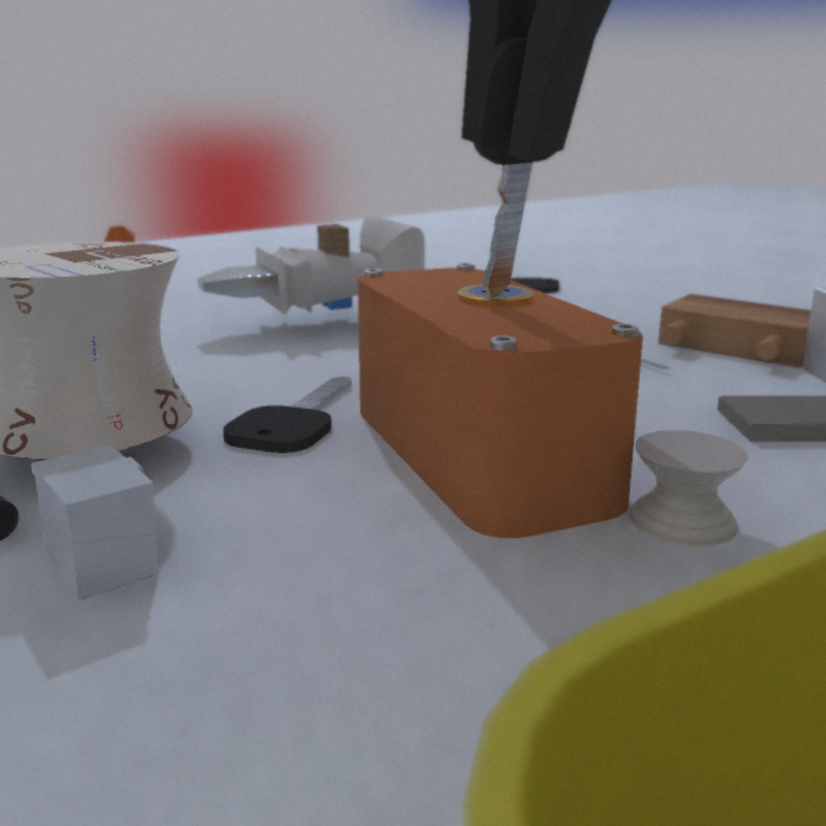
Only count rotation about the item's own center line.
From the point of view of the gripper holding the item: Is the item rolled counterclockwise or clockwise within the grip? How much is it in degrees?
Clockwise, 16.6°

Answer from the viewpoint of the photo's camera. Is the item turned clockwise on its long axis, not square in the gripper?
Yes
